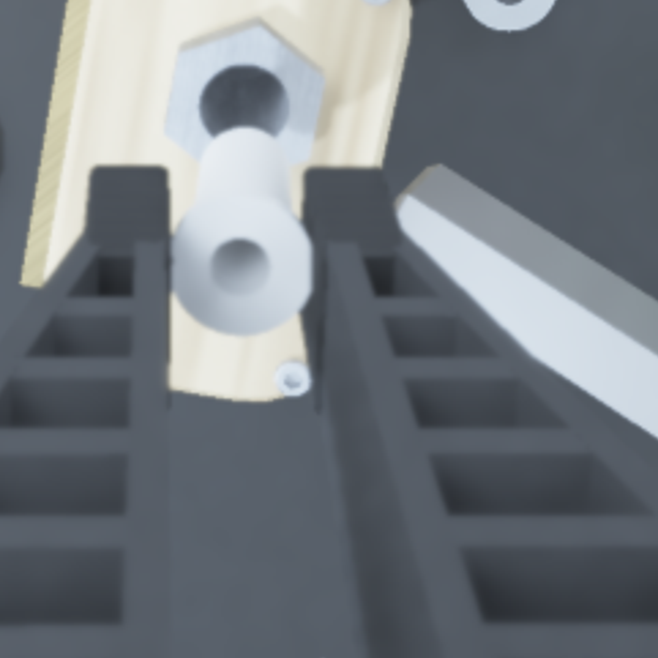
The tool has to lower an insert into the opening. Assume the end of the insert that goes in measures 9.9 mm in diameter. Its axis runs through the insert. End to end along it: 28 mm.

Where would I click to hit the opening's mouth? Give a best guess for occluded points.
[244, 107]

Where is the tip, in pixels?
[245, 171]

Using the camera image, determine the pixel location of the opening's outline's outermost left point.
[198, 110]

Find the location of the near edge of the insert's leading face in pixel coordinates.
[242, 128]

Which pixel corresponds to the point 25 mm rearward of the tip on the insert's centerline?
[240, 256]

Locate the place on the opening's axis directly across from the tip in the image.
[246, 145]

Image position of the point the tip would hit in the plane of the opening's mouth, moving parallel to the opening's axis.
[242, 132]

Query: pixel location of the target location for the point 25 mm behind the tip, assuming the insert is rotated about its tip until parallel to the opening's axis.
[251, 276]

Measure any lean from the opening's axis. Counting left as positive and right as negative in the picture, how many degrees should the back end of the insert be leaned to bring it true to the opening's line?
-2°

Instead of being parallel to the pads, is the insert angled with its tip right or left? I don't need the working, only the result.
Right

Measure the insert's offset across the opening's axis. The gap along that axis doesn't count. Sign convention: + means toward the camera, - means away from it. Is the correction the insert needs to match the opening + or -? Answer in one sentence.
The correction is +.

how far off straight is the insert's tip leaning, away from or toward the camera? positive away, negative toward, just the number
+5°

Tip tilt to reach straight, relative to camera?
5° toward the camera.
